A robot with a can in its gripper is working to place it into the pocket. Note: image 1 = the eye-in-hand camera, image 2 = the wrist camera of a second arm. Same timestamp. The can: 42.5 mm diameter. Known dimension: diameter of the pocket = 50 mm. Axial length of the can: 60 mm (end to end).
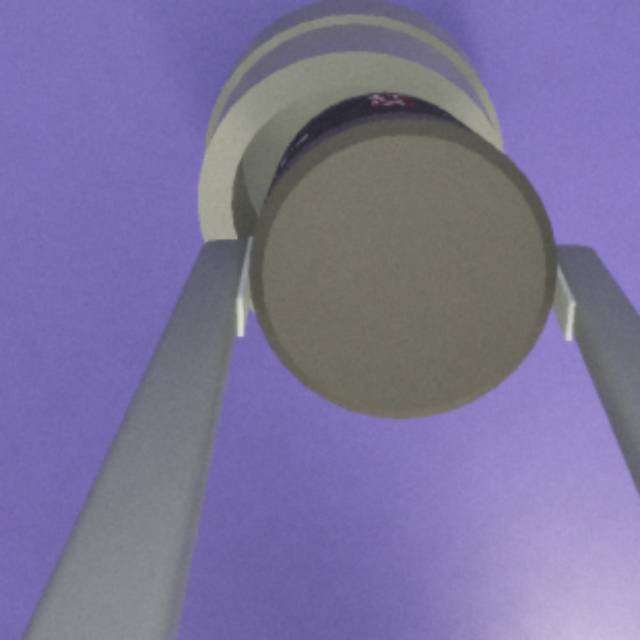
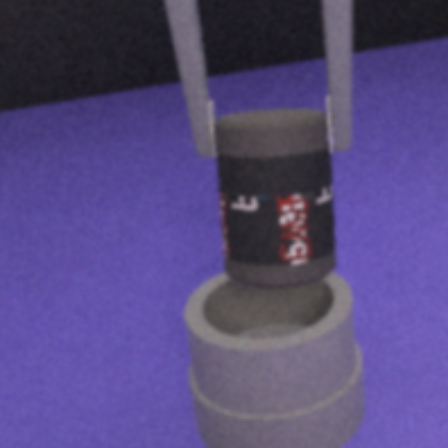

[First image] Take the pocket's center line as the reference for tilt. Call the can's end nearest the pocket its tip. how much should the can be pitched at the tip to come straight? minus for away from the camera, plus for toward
+11°
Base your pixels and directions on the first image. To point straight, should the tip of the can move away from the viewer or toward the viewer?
toward
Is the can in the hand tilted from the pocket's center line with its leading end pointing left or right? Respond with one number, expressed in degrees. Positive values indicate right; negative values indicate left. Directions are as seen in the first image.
-1
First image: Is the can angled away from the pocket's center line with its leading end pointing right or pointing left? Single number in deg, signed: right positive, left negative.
-1
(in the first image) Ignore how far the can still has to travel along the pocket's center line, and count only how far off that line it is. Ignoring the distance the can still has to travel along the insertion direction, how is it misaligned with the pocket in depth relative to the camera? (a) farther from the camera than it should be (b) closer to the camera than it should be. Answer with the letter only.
b
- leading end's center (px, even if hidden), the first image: (382, 203)
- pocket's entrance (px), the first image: (355, 207)
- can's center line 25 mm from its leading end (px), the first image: (390, 228)
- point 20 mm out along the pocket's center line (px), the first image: (356, 246)
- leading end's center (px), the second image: (280, 271)
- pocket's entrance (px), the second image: (268, 301)
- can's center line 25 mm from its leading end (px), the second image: (277, 206)
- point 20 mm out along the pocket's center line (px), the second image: (263, 254)
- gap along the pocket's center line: 10.0 mm
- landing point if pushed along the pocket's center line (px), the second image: (283, 294)
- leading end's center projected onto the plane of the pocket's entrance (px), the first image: (381, 185)
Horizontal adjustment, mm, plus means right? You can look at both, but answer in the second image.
-5.9 mm
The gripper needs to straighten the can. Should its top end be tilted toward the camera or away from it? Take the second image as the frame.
toward
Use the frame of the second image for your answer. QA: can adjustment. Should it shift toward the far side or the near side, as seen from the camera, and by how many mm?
Near side, 3.7 mm
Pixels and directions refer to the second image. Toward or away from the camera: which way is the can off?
Away from the camera
